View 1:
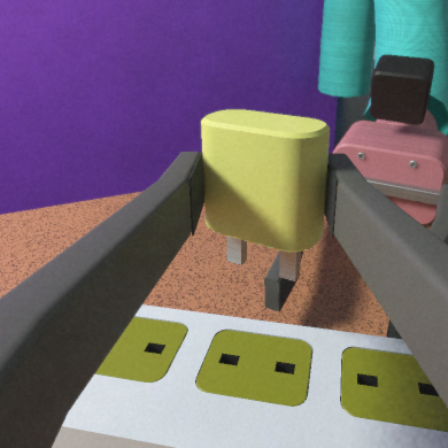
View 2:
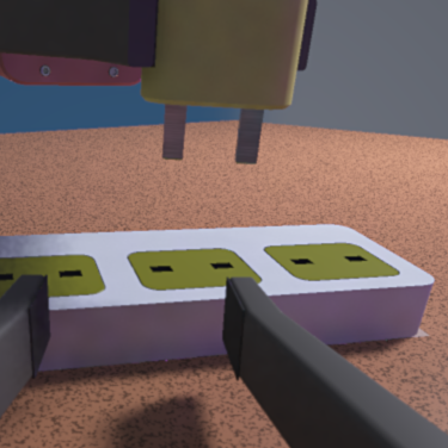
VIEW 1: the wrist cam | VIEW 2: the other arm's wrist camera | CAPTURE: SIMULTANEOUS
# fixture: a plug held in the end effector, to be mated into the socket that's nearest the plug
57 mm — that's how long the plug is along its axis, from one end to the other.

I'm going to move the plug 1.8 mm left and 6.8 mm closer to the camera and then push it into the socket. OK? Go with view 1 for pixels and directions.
Not yet. Turn the plug 17 deg counterclockwise, as seen from its back end. Then make that move, and slide it straight in.
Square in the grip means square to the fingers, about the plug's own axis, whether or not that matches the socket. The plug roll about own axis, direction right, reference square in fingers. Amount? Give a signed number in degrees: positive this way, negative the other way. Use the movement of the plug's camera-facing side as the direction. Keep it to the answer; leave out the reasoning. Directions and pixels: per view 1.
-27
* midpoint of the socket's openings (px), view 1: (256, 363)
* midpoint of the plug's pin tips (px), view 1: (262, 269)
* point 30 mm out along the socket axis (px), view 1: (257, 299)
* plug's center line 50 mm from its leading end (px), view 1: (263, 139)
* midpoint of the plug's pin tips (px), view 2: (208, 160)
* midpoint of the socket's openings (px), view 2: (192, 267)
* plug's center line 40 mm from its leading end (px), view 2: (223, 11)
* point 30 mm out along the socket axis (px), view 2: (200, 181)
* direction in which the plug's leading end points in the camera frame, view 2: [-0.05, 0.89, 0.45]
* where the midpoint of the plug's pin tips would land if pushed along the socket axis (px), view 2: (197, 275)
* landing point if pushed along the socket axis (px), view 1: (261, 350)
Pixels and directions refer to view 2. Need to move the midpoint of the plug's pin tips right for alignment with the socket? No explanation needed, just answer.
no
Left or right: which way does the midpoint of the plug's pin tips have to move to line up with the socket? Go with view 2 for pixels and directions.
left
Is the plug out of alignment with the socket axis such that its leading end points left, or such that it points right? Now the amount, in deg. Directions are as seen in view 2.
0 deg
